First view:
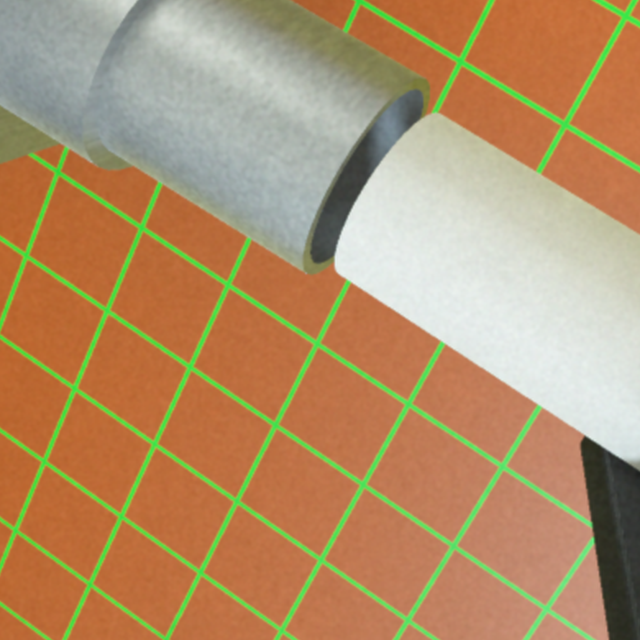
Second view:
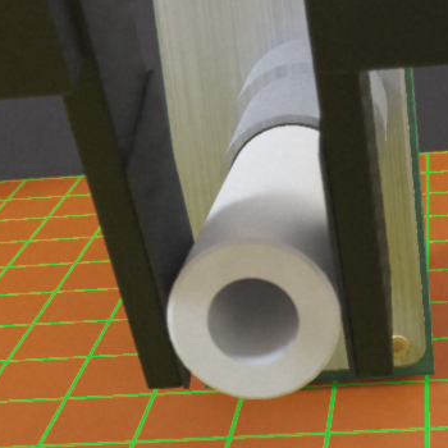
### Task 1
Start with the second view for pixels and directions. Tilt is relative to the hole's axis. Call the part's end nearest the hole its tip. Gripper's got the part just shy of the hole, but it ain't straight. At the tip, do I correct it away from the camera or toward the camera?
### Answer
Toward
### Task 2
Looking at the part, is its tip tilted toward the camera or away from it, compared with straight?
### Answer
away
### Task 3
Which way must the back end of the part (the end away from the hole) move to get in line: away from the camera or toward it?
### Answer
Away from the camera
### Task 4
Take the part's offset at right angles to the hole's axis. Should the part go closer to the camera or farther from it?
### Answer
Farther
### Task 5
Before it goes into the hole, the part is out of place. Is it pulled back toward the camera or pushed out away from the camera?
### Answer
Pulled back
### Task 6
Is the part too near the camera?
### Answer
Yes
